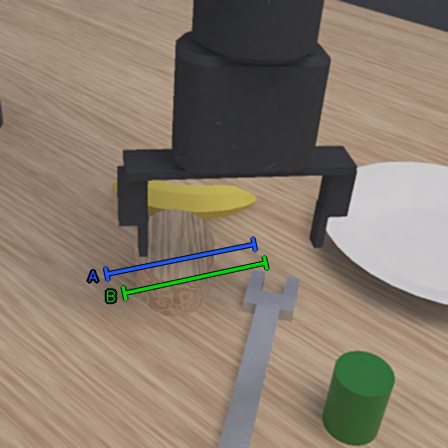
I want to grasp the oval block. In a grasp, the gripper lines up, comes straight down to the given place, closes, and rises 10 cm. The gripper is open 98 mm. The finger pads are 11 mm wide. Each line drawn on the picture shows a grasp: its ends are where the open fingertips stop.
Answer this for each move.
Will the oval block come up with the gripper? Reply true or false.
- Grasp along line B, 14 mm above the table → true
